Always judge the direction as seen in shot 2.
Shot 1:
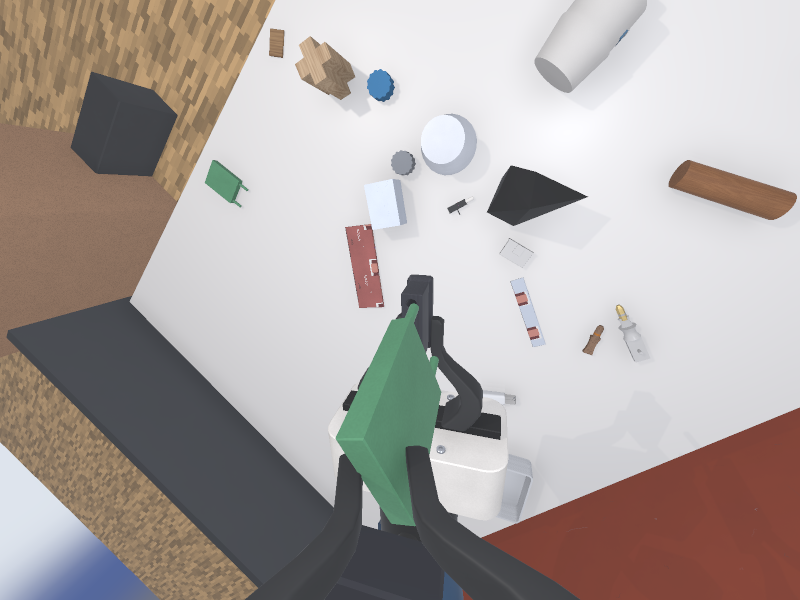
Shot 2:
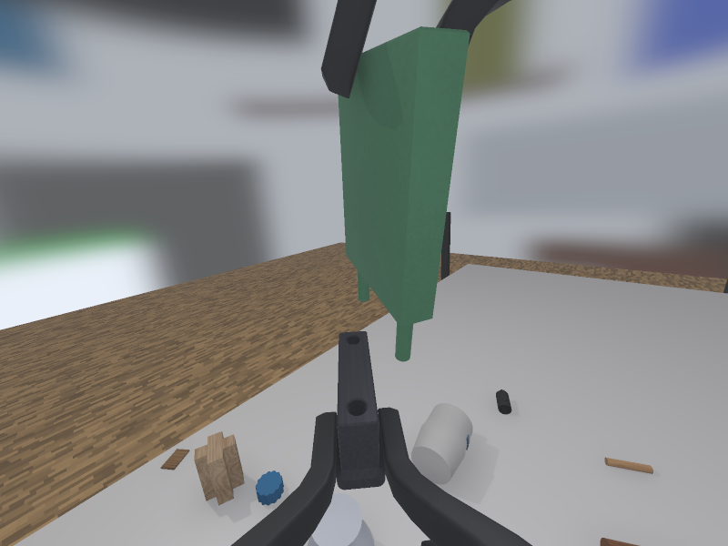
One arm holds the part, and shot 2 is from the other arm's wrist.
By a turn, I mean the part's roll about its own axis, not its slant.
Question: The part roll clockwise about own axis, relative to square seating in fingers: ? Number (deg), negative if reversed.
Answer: -20.3
